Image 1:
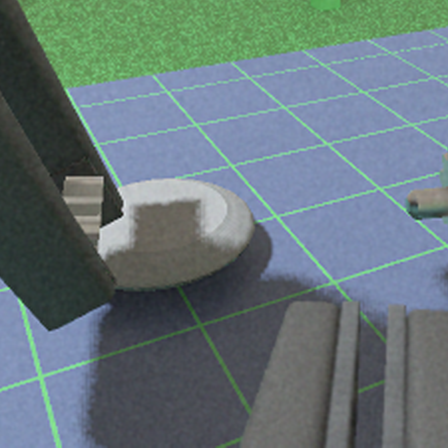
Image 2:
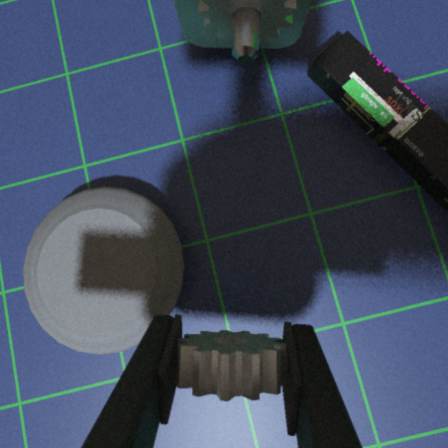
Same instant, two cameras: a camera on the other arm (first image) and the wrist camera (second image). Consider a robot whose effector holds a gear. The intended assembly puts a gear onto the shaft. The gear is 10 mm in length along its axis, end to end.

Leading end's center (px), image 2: (231, 340)
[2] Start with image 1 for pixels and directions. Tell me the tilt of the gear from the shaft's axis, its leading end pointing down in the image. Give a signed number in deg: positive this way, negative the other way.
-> 4.6
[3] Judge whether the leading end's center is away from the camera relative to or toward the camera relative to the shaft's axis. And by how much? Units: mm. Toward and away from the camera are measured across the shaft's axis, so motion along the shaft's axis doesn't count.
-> Away, 1 mm
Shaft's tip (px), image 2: (245, 59)
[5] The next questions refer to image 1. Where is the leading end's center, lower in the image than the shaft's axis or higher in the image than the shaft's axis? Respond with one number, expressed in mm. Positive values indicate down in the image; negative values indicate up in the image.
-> 0
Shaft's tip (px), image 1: (407, 205)
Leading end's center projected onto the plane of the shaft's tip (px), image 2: (243, 60)
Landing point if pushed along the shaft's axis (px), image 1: (406, 206)
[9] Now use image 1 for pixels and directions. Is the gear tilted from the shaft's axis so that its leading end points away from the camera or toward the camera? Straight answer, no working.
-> Away
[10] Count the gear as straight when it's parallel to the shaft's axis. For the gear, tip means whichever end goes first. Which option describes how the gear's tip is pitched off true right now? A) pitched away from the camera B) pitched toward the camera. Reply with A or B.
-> A
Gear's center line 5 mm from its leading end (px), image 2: (230, 359)
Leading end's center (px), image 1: (99, 236)
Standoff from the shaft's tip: 84 mm
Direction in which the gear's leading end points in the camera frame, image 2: [0.02, -0.97, 0.24]
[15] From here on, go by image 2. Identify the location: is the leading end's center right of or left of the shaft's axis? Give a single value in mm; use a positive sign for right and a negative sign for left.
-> -1
